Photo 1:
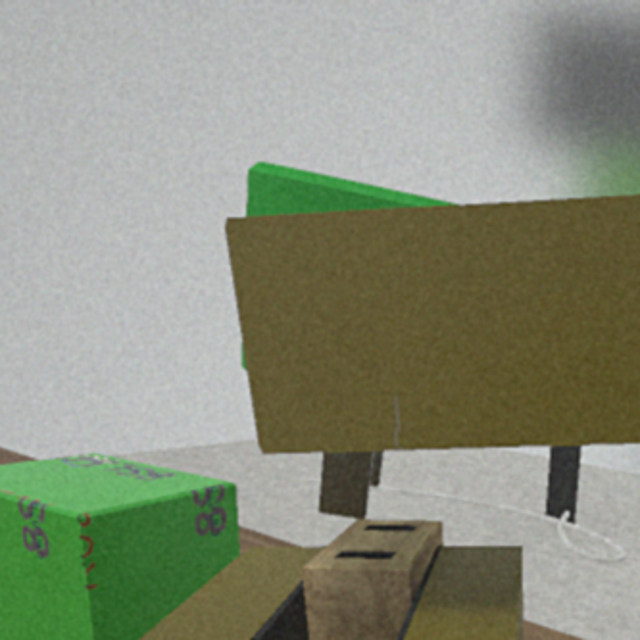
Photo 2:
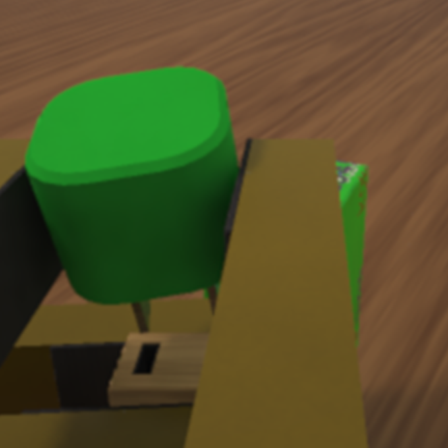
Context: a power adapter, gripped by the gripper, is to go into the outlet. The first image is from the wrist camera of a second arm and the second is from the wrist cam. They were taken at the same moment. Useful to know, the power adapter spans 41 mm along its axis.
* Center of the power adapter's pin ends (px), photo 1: (351, 498)
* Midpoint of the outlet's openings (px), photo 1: (379, 540)
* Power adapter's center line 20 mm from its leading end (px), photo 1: (365, 362)
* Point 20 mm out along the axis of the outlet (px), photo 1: (369, 405)
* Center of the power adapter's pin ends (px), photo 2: (182, 314)
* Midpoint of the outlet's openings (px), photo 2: (183, 358)
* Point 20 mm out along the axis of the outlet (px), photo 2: (175, 258)
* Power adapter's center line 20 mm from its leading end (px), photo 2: (159, 227)
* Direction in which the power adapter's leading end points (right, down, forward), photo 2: [0.11, 0.85, 0.52]
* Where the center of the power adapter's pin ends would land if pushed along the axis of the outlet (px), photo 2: (184, 344)
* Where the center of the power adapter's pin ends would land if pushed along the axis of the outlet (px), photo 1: (354, 540)
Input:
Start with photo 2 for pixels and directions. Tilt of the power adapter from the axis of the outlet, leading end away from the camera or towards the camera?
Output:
Away
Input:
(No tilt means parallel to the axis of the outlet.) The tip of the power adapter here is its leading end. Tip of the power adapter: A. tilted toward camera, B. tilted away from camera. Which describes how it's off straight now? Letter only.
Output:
B
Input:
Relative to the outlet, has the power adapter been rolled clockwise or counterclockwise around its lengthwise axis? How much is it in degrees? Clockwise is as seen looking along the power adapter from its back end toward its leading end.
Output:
8° counterclockwise
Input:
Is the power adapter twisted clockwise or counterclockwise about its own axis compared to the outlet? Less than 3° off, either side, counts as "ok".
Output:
Counterclockwise
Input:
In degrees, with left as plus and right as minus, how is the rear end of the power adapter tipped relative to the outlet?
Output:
+8°
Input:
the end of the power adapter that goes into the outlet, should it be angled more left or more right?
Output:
left
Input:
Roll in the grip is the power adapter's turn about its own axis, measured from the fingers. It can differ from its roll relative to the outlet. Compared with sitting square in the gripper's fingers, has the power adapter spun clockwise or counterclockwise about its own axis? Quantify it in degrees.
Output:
9° counterclockwise
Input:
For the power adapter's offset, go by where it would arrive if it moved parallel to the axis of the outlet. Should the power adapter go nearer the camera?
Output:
Yes
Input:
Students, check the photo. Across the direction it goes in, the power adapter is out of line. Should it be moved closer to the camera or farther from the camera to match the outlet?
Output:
Closer
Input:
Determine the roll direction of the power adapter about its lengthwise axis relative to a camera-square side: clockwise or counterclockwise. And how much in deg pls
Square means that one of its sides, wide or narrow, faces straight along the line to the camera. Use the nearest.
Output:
11° clockwise
